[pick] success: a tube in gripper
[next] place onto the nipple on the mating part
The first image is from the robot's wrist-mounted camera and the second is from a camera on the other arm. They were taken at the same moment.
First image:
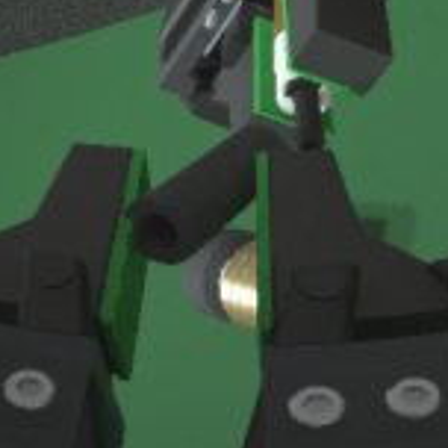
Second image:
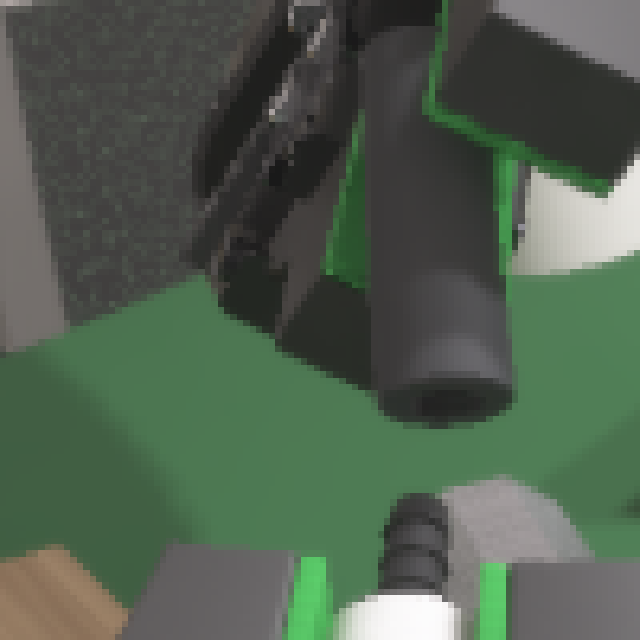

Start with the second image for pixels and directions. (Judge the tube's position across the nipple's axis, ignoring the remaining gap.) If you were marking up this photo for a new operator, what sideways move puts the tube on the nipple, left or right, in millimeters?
Left, 1 mm
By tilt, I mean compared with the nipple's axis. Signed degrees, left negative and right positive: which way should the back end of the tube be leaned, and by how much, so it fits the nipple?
+9°
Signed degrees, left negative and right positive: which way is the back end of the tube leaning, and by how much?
-9°
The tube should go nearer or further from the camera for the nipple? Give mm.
Further, 8 mm.
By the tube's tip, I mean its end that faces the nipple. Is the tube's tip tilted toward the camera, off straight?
No.
